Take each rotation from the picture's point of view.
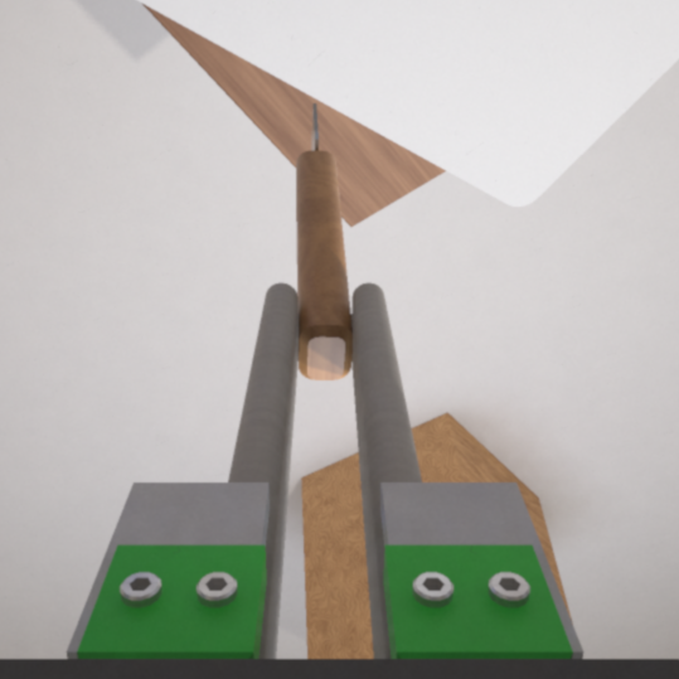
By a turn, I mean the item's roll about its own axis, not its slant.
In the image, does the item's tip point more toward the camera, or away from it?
Away
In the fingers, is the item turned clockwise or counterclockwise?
Clockwise
